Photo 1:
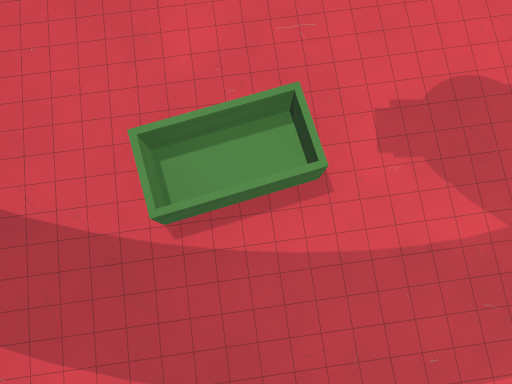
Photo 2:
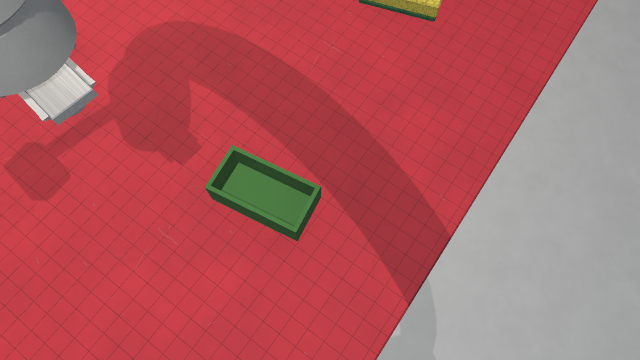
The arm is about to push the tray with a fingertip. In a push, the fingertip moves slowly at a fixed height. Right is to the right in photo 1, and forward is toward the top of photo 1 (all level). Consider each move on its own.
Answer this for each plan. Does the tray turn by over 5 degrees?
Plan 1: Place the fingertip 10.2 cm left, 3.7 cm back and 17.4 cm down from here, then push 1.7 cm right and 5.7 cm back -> Yes
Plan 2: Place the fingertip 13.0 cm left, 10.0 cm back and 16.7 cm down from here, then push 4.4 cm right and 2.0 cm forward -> No
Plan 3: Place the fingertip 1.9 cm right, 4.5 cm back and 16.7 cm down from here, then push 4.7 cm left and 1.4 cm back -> No
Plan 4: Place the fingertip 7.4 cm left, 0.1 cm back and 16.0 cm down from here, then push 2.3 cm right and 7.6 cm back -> Yes
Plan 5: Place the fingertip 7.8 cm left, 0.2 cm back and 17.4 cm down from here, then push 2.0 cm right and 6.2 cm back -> Yes
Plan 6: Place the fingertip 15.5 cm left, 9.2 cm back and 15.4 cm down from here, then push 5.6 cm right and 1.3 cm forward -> No
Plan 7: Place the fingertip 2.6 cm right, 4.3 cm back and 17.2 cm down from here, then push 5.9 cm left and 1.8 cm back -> No
